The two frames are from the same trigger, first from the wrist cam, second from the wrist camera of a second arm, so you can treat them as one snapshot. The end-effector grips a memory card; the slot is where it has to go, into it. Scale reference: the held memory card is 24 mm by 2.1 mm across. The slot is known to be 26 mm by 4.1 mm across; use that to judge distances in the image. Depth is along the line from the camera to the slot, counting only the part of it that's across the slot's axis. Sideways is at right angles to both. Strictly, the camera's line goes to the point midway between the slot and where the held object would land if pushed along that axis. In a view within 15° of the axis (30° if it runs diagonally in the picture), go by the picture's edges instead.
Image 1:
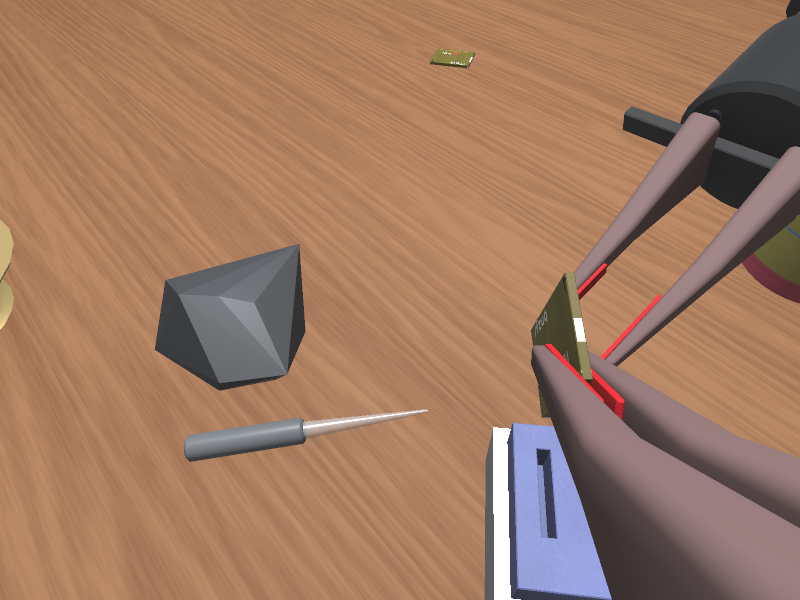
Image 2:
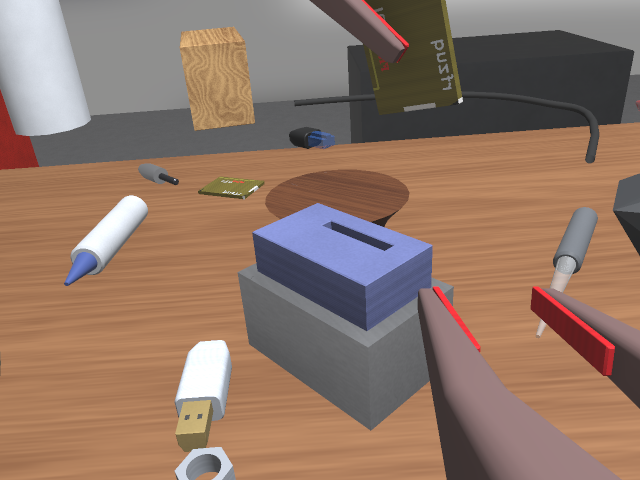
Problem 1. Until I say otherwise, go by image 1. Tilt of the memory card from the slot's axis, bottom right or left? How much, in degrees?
8° left
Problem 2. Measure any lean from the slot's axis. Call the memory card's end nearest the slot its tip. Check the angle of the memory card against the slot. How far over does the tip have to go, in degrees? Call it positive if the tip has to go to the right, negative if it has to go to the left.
+8°
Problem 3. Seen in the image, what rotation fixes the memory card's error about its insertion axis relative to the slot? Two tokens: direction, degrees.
clockwise 6
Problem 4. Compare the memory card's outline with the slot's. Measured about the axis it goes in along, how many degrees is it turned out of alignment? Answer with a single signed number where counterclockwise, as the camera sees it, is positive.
+6 degrees
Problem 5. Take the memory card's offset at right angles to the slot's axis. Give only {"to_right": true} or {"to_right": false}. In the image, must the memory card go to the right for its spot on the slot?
{"to_right": true}
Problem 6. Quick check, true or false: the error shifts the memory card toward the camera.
False
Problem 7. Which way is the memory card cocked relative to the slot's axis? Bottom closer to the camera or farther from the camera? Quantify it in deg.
10° farther
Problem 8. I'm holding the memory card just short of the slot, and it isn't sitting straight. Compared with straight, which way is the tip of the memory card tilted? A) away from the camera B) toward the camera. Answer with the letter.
A
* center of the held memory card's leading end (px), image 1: (539, 372)
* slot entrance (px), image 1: (546, 491)
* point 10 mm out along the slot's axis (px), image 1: (552, 478)
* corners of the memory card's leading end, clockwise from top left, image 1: (530, 330), (538, 330), (550, 418), (541, 418)
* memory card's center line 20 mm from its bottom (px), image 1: (561, 344)
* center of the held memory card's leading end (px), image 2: (418, 109)
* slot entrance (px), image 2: (356, 234)
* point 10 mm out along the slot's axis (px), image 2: (354, 204)
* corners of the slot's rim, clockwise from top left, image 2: (321, 224), (330, 220), (393, 244), (384, 250)
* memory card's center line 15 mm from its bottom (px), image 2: (406, 49)
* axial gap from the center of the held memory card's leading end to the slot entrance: 38.6 mm
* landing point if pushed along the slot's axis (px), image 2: (416, 242)
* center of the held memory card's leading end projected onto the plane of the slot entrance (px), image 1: (518, 435)
